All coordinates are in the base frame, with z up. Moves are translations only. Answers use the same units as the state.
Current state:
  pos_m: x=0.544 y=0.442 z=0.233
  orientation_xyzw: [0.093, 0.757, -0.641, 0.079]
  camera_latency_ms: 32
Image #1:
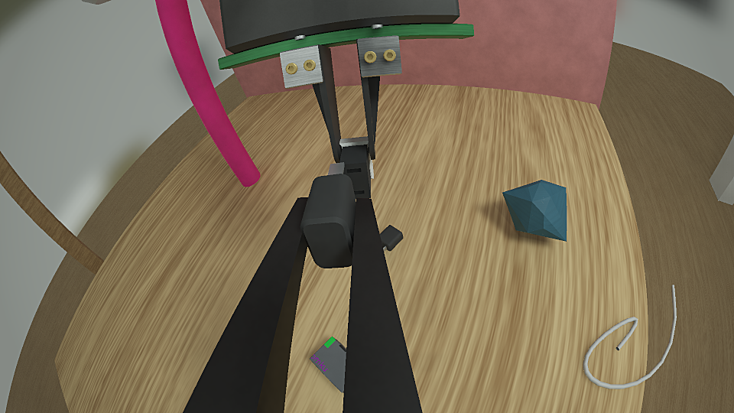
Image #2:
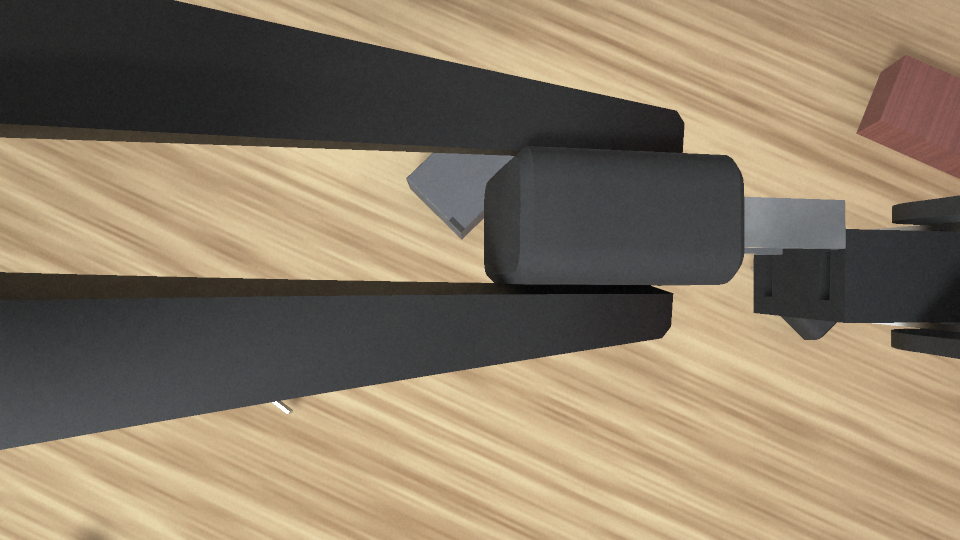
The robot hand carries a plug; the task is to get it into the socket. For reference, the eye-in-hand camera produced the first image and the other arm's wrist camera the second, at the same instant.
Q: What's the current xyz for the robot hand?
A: x=0.544 y=0.442 z=0.233
